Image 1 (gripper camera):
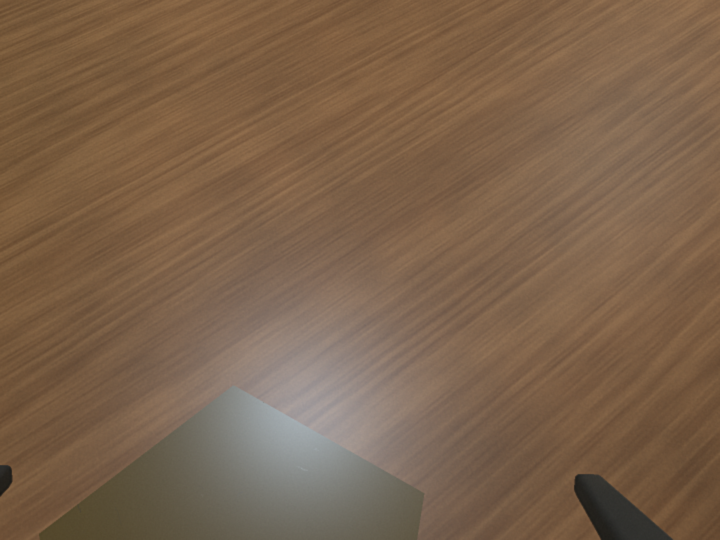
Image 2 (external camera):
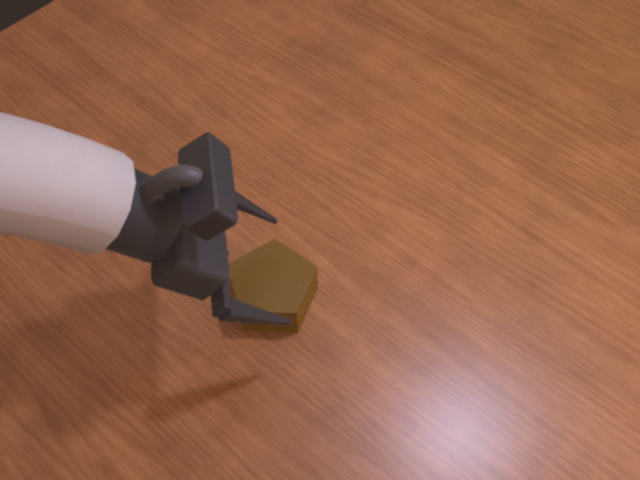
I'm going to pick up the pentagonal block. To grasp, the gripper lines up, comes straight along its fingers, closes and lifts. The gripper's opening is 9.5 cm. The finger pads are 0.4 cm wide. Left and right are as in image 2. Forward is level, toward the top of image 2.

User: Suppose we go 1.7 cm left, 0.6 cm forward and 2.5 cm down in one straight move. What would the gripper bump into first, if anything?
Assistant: Nothing
